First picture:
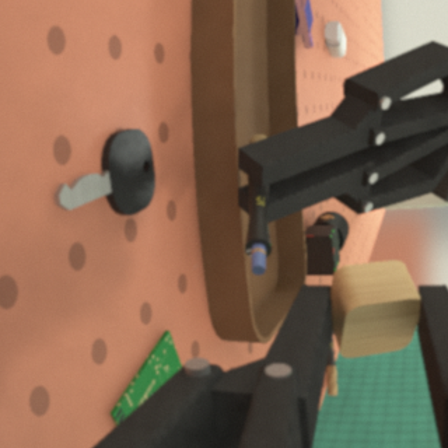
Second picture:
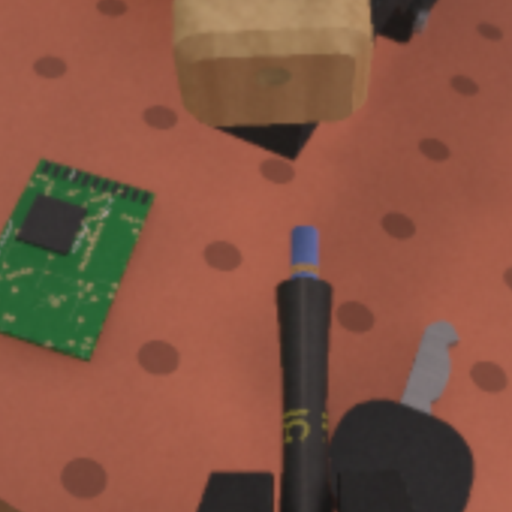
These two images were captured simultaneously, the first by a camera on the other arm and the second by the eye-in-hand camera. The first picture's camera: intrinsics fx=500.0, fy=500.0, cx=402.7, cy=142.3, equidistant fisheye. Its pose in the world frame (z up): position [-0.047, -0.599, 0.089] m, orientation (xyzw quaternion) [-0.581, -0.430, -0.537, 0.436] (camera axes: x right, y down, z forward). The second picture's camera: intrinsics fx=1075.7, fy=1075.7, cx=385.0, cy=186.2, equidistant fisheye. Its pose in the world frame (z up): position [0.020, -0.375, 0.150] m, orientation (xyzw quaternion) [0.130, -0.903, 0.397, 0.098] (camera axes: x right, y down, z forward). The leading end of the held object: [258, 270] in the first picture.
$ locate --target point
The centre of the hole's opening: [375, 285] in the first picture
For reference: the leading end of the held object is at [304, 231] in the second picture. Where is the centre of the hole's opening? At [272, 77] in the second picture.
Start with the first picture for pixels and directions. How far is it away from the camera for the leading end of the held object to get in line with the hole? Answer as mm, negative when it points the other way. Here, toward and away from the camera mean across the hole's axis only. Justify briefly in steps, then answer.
The first picture: tip at [258, 270], hole at [375, 285]
The second picture: tip at [304, 231], hole at [272, 77]
Let g be the gap along the axis, d the offset away from the first picture's camera, and s the offset to the right in the first picture
s ≈ -30.8 mm
In the first picture it looks 15.0 mm out along the axis: 0.78 g - 0.62 d - 0.08 s = 15.0
In the second picture it looks 3.7 mm across the axis (right is positive): -0.97 d + 0.26 s = 3.7
Solving: g = 6.5 mm, d = -12.1 mm
Final answer: 12.1
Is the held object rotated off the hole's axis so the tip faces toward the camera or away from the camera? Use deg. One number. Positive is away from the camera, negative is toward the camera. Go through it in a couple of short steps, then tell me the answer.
Tip at [258, 270]
30 mm back along its center line: [258, 207]
If it were straight, that would be at [248, 203]
The difference has a component of 5.7 px away from the camera
At about 2.42 px/mm, that's 5.7 / 2.42 = 2.4 mm
Its back end leans asin(2.4 / 30) = 5° that way, so its tip points toward the camera
Final answer: -5
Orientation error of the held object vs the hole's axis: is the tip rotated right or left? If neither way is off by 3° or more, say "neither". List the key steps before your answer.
Tip at [258, 270]
30 mm back along its center line: [258, 207]
If it were straight, that would be at [248, 203]
The difference has a component of 8.5 px right
At about 3.04 px/mm, that's 8.5 / 3.04 = 2.8 mm
Its back end leans asin(2.8 / 30) = 5° that way, so its tip points left
Final answer: left
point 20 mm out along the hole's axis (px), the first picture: [357, 239]
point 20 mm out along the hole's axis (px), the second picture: [278, 237]
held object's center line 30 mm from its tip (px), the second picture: [305, 434]
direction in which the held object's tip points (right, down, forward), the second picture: [-0.04, -0.86, 0.51]
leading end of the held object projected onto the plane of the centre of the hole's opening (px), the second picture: [302, 190]
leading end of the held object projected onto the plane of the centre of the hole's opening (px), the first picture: [261, 287]
